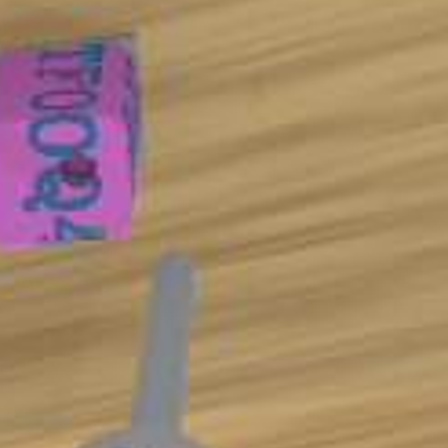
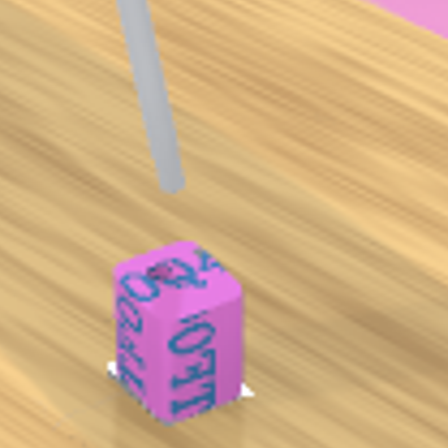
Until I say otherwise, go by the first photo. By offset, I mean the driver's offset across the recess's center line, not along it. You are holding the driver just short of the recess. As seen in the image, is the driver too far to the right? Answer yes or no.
Yes

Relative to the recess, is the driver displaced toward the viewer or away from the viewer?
Away from the viewer

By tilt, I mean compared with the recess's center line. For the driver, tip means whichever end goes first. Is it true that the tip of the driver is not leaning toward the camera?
Yes

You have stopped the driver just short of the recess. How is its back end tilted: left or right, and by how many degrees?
Left, 2.8°

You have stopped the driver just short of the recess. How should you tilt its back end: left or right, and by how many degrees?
Right, 2.8°
